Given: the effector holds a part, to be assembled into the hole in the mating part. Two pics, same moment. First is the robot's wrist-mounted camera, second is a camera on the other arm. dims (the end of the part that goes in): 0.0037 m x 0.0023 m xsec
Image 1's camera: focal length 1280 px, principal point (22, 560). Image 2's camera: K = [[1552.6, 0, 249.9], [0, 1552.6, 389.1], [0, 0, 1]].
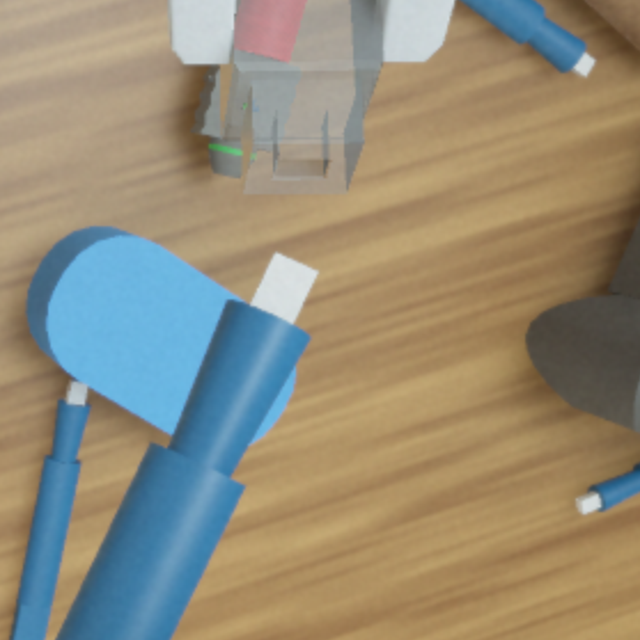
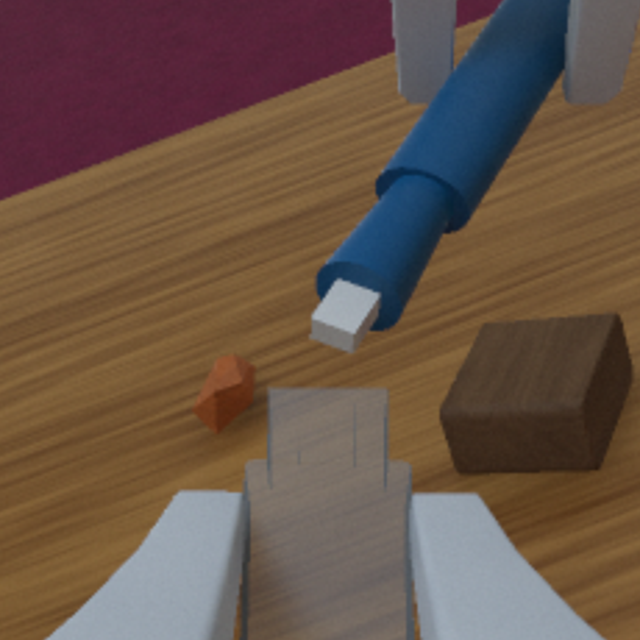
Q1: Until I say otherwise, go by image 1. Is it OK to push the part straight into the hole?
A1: No. Swing the part's back end 28 degrees right and 16 degrees closer to the camera, pivoting on its tip. Shift the part 0.08 cm right and 0.26 cm closer to the camera. Then guide it straight in.
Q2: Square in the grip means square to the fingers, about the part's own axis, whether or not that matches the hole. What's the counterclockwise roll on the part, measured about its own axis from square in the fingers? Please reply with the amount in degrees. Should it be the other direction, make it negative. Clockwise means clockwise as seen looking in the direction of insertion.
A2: 3
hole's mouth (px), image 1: (301, 169)
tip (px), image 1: (295, 264)
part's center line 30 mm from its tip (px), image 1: (132, 599)
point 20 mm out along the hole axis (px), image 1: (310, 402)
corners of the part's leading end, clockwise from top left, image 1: (275, 252), (318, 271), (314, 276), (273, 257)
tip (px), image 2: (332, 335)
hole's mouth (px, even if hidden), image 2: (327, 406)
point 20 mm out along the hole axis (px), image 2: (328, 170)
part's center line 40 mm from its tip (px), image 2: (516, 58)
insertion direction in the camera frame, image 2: [-0.02, 0.92, -0.39]
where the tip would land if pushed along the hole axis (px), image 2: (331, 420)
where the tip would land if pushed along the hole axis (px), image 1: (292, 188)
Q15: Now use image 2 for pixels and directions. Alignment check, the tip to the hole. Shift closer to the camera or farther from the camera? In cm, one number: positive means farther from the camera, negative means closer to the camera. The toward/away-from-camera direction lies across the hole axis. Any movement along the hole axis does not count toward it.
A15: -0.26
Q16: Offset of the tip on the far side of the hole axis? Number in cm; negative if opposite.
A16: 0.26
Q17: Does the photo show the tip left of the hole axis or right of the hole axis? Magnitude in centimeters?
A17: right, 0.03 cm
